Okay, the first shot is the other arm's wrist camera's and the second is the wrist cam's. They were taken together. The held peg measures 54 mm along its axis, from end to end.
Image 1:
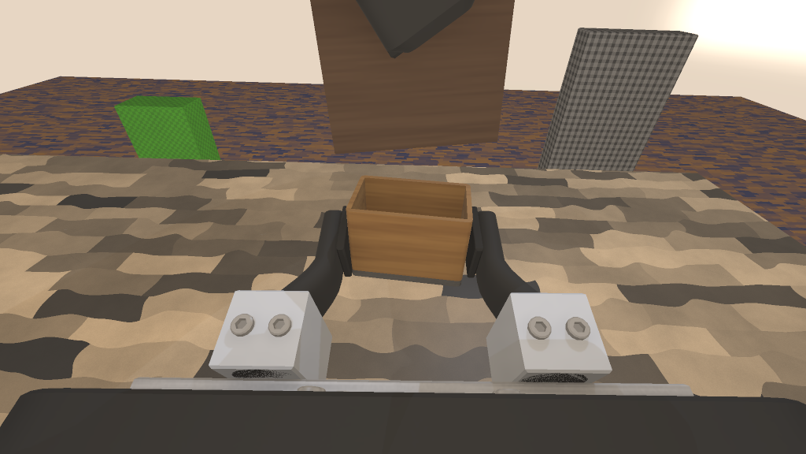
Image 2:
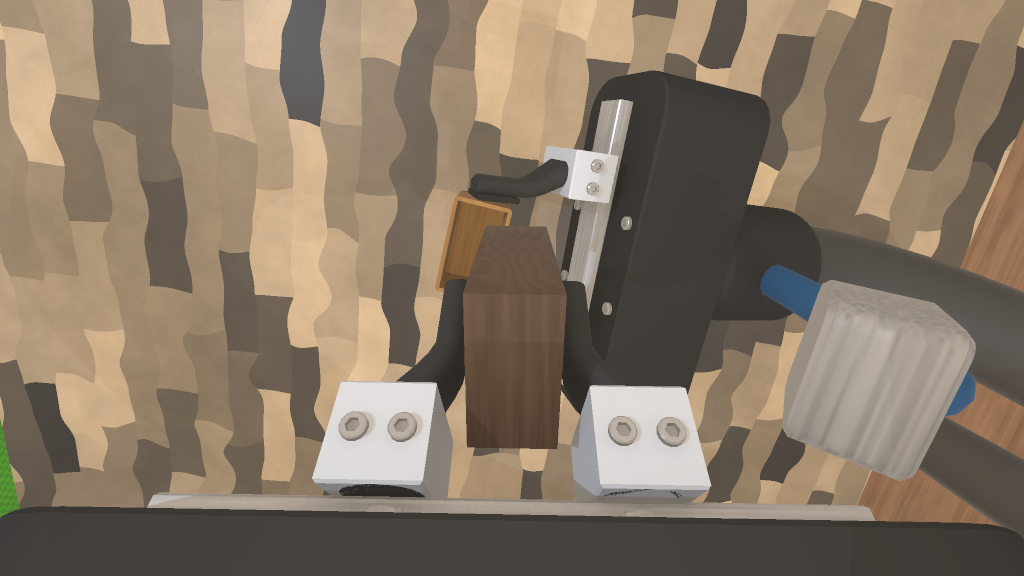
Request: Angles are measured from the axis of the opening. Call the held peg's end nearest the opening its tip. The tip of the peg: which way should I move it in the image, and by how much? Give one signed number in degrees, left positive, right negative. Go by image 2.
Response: 3°

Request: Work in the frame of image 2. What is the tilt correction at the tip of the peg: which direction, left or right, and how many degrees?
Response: Left, 3°

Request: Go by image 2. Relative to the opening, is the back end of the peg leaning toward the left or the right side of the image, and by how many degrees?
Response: Toward the left side, 3 degrees

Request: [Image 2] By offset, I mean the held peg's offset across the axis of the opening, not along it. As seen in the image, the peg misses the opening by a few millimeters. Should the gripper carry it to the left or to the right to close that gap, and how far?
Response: To the left, 13.7 mm

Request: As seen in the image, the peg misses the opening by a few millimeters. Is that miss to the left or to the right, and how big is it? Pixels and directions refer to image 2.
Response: To the right, 13.7 mm

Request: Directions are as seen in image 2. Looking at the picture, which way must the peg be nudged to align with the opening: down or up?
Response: Up

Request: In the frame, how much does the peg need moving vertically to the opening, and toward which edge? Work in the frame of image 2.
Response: 3.0 mm, toward the top edge

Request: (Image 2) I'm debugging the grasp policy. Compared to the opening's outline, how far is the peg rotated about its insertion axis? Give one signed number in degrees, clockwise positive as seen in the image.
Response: -13°

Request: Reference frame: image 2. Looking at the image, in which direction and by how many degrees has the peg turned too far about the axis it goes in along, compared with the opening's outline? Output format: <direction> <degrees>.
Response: counterclockwise 13

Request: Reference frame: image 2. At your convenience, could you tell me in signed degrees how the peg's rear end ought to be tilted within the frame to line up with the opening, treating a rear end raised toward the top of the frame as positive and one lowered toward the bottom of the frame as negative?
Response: +3°

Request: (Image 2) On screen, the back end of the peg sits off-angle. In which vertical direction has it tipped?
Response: Down
